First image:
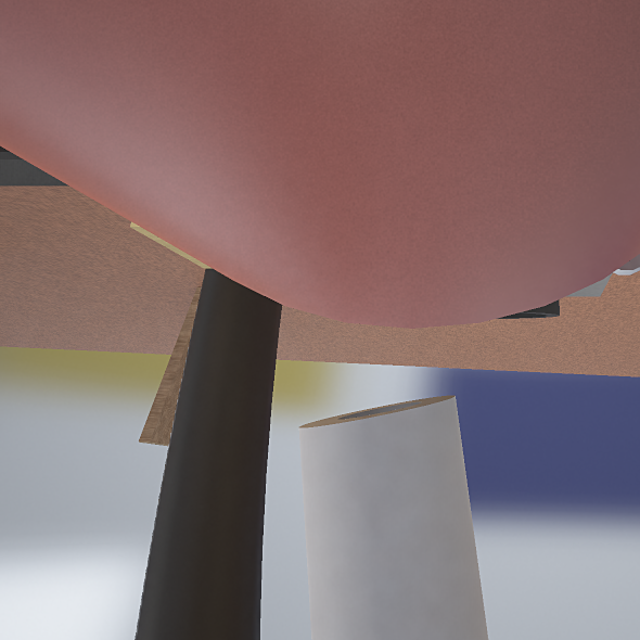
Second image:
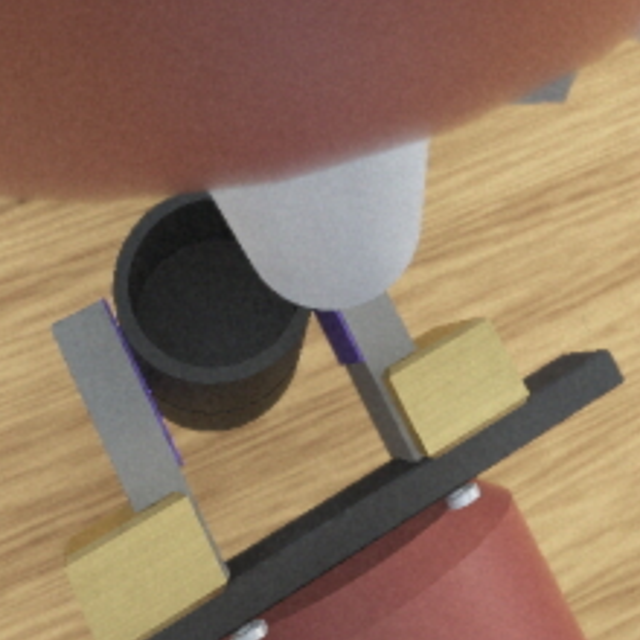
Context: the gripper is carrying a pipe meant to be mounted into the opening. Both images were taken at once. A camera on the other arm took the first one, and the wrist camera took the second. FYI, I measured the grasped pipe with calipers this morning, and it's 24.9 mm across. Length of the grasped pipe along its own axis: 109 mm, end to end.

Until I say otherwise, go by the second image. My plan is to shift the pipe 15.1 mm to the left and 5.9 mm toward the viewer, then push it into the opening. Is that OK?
Not yet. Swing the pipe's rear end 7° to the right and 8° away from the viewer, pivoting on its tip. Then make that move, and push it straight in.
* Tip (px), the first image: [381, 410]
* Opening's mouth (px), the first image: [478, 315]
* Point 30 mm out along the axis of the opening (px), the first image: [475, 493]
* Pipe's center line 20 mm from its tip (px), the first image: [394, 541]
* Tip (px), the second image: [331, 218]
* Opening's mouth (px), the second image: [216, 280]
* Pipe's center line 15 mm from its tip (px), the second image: [325, 193]
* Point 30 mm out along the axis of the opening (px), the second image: [216, 210]
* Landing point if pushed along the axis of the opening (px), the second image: [322, 253]
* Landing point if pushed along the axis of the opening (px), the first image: [386, 314]
